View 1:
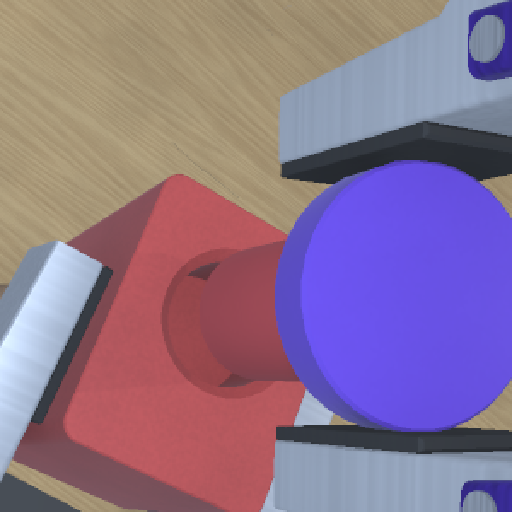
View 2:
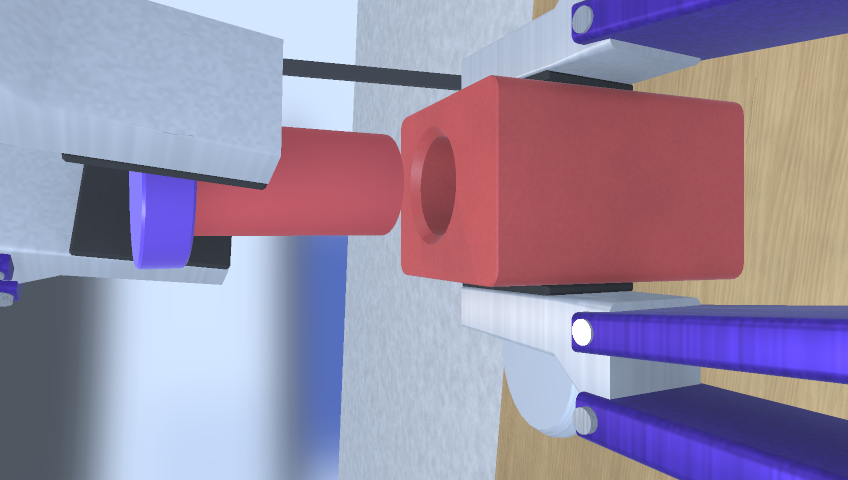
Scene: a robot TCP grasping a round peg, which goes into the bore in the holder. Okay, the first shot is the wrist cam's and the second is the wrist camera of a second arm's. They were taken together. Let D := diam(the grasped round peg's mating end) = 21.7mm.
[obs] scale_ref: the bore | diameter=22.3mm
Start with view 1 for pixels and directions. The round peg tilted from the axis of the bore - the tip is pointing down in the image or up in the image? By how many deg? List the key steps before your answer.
Tip at (260, 314)
30 mm back along its center line: (350, 304)
If it were straight, that would be at (359, 286)
The difference has a component of 15.4 px down in the image
At about 7.2 px/mm, that's 15.4 / 7.2 = 2.1 mm
Its rear end leans asin(2.1 / 30) = 4° that way, so its tip points up in the image
So: 4° up
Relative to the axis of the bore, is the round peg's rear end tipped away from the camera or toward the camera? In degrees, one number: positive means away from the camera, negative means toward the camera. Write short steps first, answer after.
Tip at (260, 314)
30 mm back along its center line: (350, 304)
If it were straight, that would be at (359, 286)
The difference has a component of 12.9 px toward the camera
At about 6.05 px/mm, that's 12.9 / 6.05 = 2.1 mm
Its rear end leans asin(2.1 / 30) = 4° that way, so its tip points away from the camera
So: -4
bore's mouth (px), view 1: (231, 323)
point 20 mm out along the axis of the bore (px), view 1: (286, 307)
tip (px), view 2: (381, 185)
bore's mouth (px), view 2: (431, 185)
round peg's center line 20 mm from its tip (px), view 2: (291, 181)
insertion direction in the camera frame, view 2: [0.93, 0.00, 0.38]
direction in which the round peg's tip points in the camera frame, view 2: [0.88, -0.01, 0.47]
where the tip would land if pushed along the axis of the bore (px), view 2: (431, 186)
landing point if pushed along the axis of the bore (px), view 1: (230, 323)
